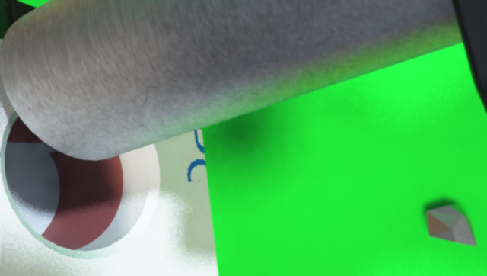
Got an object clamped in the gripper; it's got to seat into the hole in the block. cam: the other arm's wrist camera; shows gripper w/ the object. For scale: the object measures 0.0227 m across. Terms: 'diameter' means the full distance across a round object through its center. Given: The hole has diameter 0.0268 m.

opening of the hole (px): (94, 168)
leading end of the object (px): (80, 86)
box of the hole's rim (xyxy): [10, 87, 154, 250]
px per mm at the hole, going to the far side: 5.1
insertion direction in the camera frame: [-0.91, 0.10, 0.40]
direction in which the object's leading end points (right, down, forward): [-0.88, 0.20, 0.42]
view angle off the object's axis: 42 degrees
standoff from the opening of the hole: 5 mm
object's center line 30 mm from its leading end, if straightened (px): (249, 41)

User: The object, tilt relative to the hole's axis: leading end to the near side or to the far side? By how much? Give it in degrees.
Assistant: 0 degrees

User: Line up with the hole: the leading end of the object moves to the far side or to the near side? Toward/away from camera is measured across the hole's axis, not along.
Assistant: far side

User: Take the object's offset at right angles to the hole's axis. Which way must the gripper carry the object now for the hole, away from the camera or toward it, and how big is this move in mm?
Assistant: Away from the camera, 2 mm.

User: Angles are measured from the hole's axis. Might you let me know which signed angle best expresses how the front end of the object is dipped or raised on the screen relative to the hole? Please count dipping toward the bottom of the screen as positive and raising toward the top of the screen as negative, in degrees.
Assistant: +6°

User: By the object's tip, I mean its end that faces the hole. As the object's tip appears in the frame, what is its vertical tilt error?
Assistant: Tip tilted down
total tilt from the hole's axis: 6 degrees
